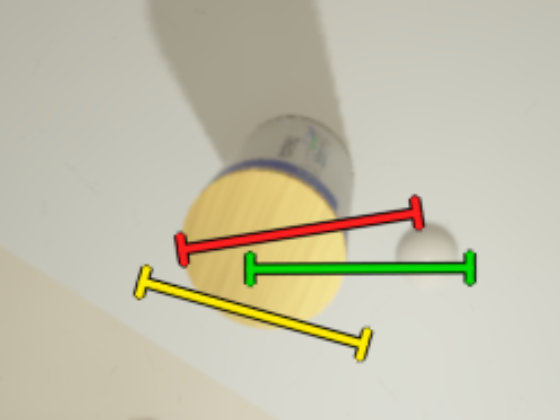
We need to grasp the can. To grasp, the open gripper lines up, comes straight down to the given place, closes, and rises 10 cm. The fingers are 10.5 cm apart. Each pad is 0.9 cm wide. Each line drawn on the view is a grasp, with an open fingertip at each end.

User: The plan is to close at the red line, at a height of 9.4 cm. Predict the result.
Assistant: It's held firmly, and lifts cleanly.
